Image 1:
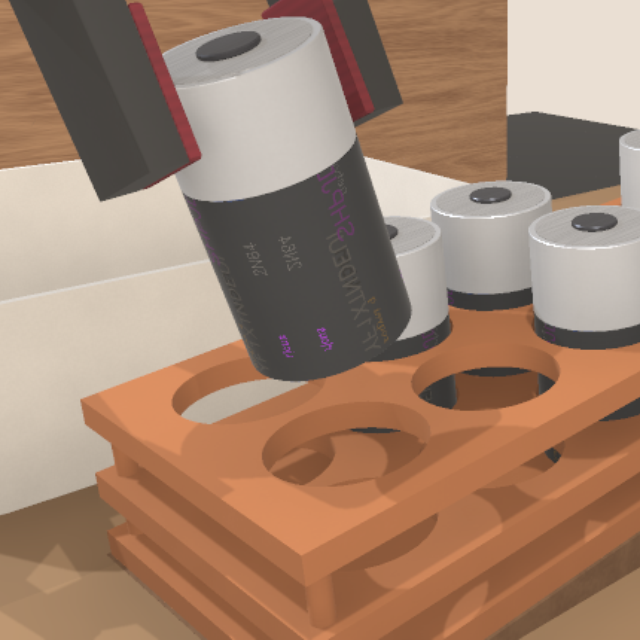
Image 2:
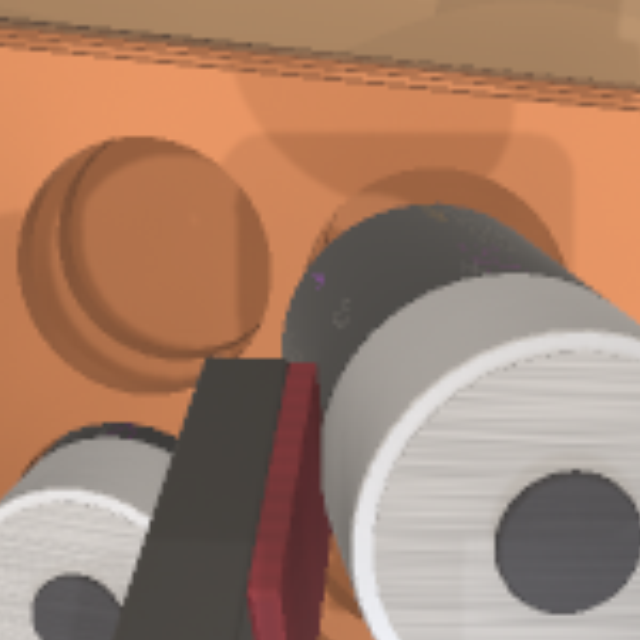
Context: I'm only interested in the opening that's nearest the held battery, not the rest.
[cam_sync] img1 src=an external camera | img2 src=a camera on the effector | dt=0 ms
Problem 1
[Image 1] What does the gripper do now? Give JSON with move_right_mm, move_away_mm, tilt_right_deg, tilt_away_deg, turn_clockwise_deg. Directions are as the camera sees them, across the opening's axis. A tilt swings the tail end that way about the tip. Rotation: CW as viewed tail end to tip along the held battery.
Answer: {"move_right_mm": 0.2, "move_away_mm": 0.1, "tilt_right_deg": 11, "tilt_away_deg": 7, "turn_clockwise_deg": 0}
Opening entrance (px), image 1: [347, 441]
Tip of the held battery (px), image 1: [332, 331]
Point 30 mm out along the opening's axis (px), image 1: [330, 308]
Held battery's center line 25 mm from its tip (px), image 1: [293, 224]
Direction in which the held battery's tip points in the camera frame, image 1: [0.20, 0.87, 0.45]
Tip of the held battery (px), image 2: [426, 346]
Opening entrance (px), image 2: [435, 300]
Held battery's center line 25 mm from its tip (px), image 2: [471, 408]
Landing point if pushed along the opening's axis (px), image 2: [437, 301]
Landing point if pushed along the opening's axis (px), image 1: [346, 441]
